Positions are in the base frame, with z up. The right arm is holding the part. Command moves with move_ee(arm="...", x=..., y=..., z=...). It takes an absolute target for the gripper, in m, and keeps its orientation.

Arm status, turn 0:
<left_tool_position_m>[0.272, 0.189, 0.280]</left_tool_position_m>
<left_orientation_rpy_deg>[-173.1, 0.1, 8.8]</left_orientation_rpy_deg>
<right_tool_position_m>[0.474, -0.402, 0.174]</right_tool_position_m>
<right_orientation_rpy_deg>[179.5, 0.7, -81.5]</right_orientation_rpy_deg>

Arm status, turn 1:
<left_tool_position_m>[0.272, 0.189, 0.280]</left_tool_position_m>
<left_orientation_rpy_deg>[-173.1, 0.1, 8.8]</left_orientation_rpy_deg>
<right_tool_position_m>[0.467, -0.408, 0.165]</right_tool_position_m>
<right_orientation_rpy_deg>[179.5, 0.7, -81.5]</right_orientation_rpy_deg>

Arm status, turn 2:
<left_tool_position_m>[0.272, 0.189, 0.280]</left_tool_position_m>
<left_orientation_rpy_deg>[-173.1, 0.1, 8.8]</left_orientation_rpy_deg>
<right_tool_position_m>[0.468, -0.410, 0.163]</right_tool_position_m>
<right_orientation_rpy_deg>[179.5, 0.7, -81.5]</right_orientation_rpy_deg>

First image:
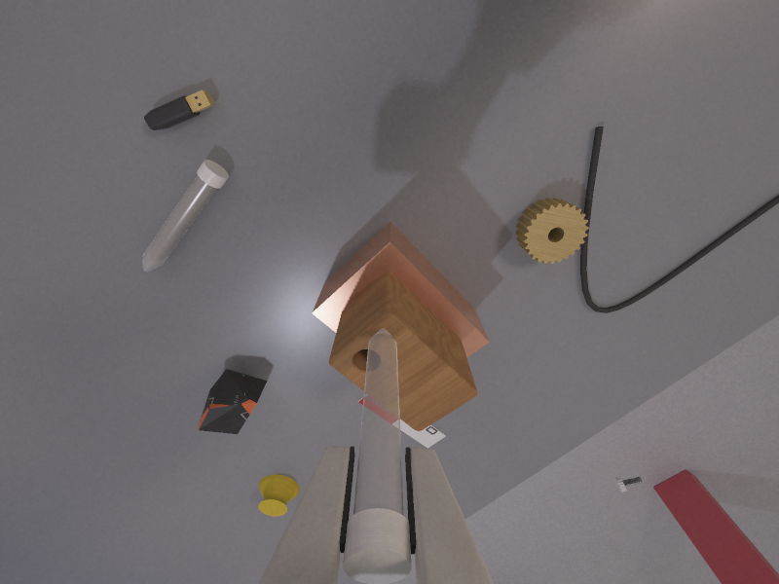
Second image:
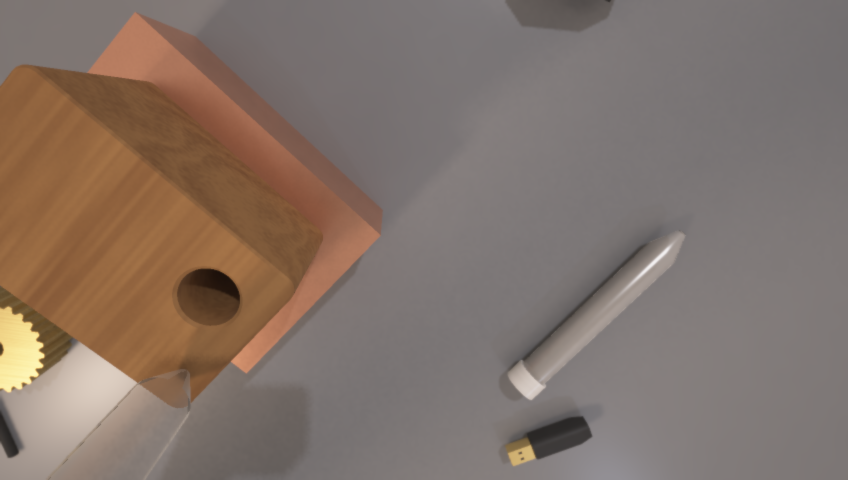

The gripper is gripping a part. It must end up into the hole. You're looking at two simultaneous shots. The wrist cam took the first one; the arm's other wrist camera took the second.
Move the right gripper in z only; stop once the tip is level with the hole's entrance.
move_ee(arm="right", x=0.468, y=-0.410, z=0.163)

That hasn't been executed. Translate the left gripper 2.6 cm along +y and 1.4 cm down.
move_ee(arm="left", x=0.272, y=0.215, z=0.266)
